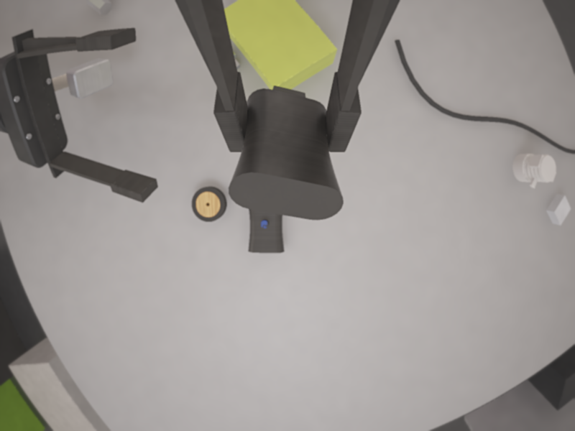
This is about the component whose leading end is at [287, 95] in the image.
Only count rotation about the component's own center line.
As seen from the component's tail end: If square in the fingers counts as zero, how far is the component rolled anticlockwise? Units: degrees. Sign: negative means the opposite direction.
-15
